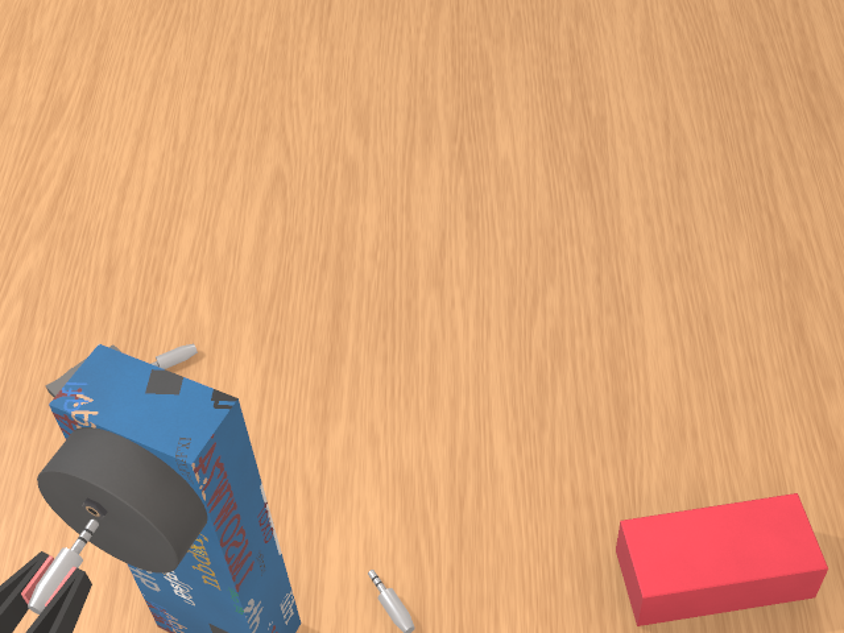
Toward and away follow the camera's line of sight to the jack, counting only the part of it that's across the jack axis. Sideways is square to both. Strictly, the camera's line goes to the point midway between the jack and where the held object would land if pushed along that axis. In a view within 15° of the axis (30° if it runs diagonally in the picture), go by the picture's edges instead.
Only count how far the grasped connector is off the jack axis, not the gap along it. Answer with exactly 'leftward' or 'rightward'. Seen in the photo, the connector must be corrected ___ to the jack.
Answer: leftward
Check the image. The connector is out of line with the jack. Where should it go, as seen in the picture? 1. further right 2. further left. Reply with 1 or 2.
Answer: 2
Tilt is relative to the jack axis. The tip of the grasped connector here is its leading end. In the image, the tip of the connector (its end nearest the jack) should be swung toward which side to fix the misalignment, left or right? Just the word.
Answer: right
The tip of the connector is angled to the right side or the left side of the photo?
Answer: It is angled to the left side.
